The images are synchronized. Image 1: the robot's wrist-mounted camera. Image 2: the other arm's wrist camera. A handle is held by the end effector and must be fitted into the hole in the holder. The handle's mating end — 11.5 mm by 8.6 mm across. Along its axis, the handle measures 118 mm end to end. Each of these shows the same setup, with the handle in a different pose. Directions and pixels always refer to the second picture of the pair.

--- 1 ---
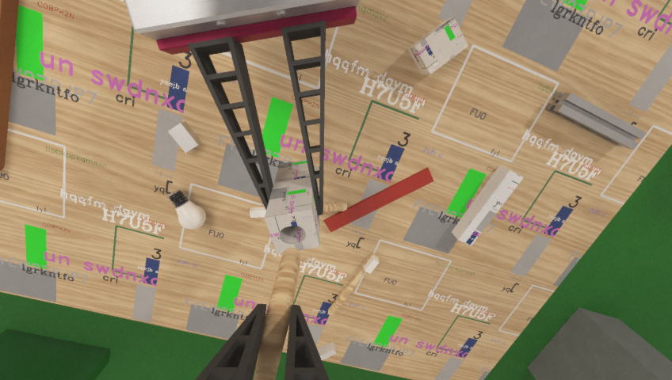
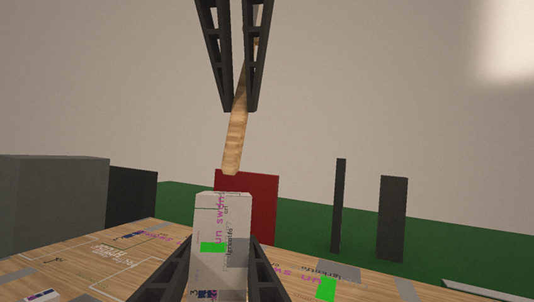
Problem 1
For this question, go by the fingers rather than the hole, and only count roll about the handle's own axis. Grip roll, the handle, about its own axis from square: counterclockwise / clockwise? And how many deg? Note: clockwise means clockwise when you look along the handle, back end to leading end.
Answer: Clockwise, 2°
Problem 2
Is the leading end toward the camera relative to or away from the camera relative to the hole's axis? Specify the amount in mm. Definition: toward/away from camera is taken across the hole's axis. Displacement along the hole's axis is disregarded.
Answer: Away, 3.5 mm
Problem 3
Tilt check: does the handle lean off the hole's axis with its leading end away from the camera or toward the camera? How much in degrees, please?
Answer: Toward, 2°
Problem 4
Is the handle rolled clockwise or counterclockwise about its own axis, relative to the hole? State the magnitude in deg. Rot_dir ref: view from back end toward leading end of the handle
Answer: Clockwise, 18°
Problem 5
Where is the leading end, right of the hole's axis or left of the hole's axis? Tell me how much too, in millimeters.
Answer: 0.0 mm
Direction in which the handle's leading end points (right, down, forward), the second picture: [-0.14, 0.97, -0.19]

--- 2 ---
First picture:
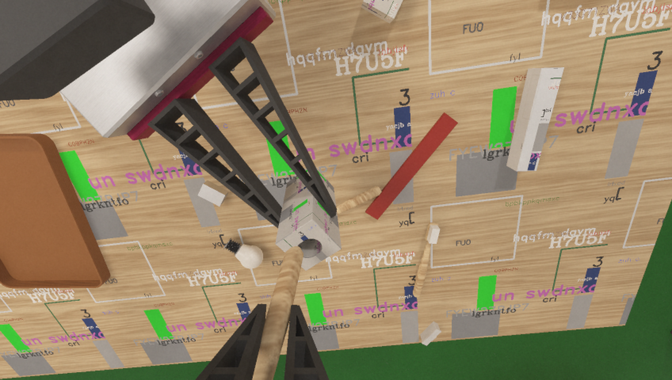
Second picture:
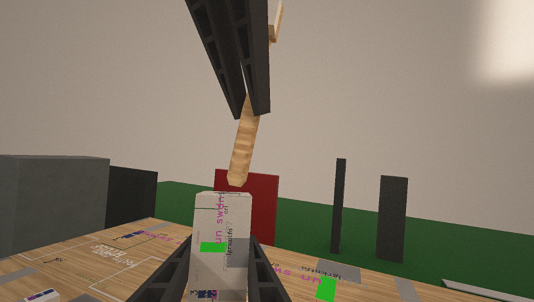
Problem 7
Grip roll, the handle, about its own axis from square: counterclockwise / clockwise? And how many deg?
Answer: Counterclockwise, 31°
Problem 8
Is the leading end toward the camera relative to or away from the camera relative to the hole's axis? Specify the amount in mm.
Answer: Toward, 7.9 mm
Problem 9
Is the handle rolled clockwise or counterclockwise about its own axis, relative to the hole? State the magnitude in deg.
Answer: Clockwise, 14°
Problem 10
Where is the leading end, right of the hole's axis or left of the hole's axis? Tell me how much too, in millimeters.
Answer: Right, 4.1 mm
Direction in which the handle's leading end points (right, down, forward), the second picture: [-0.20, 0.97, -0.14]
